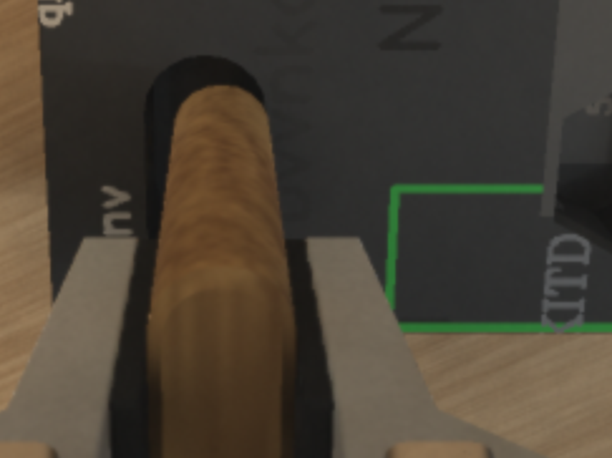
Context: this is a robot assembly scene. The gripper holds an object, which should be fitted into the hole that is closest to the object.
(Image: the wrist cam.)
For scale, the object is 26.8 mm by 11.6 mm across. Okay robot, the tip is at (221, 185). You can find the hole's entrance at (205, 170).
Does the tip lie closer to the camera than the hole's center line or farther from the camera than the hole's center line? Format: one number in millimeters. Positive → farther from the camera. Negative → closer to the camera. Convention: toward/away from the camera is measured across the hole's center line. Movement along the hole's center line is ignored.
0.7
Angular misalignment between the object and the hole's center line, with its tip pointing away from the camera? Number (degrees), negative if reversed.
0
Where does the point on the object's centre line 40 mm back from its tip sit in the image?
(221, 368)
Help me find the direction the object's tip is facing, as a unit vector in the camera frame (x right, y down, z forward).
[0.00, -0.26, 0.97]
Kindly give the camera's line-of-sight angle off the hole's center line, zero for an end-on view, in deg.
22°
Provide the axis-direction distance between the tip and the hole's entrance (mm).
2.8 mm
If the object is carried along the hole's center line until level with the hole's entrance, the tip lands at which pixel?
(221, 176)
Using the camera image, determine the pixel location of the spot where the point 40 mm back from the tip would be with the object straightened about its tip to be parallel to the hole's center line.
(221, 368)
